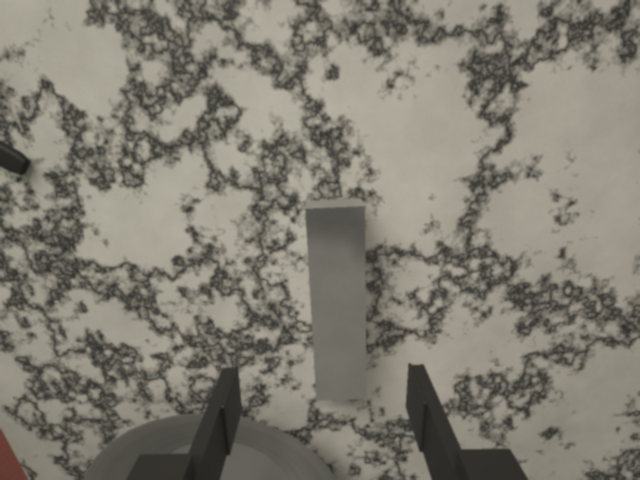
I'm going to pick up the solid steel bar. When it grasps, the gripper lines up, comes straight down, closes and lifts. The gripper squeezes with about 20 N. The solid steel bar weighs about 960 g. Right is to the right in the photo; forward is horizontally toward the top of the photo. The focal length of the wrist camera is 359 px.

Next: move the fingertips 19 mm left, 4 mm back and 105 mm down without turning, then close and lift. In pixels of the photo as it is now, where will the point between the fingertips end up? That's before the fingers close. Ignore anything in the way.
(294, 289)

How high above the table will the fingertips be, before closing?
6 mm

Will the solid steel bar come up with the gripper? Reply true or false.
false

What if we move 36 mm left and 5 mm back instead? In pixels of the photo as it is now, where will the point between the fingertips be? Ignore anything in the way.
(239, 396)

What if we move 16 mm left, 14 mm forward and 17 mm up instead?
(279, 385)

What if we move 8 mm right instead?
(342, 386)

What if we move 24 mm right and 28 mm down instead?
(371, 347)

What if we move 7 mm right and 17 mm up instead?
(343, 417)

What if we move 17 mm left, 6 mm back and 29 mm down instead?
(289, 357)

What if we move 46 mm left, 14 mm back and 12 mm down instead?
(224, 394)
